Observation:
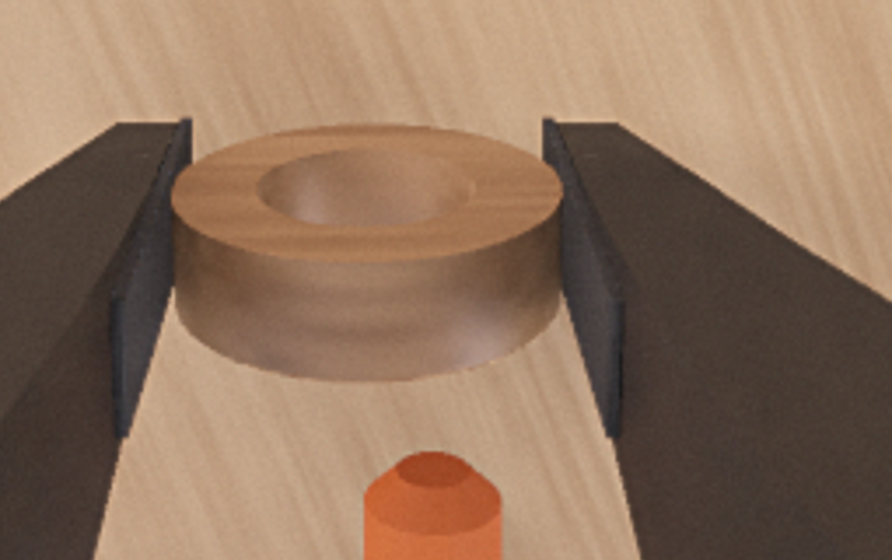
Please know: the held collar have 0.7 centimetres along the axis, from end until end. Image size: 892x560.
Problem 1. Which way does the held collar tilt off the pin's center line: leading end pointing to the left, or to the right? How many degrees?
right, 1°
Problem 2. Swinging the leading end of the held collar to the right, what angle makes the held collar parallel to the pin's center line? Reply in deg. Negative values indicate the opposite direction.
-1
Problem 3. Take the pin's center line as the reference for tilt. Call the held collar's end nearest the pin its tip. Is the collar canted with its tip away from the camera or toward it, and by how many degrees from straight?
Tip away from the camera, 2°
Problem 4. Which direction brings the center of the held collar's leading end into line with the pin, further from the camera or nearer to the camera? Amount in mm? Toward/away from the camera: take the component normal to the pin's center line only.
0 mm
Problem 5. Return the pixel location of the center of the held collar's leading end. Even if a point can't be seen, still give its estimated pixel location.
(368, 296)
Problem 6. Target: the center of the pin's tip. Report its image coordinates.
(433, 469)
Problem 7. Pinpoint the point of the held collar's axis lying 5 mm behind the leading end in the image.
(366, 219)
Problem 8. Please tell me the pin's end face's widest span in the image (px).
74 px
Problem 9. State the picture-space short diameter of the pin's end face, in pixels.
37 px
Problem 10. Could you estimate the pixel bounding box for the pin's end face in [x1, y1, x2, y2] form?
[396, 451, 470, 488]
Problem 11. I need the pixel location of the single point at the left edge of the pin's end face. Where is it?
(396, 469)
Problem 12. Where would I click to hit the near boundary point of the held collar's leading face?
(363, 386)
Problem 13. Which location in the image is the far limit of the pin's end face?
(432, 451)
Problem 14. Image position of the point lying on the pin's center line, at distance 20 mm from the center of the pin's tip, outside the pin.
(435, 161)
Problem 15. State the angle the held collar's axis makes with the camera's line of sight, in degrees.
66°
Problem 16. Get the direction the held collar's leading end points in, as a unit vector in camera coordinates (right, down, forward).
[0.01, 0.98, 0.22]
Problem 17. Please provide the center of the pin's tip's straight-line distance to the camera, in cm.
10.7 cm
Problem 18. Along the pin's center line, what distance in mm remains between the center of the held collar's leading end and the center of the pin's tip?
11 mm
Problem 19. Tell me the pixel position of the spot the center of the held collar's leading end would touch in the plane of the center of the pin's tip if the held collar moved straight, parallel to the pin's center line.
(368, 465)
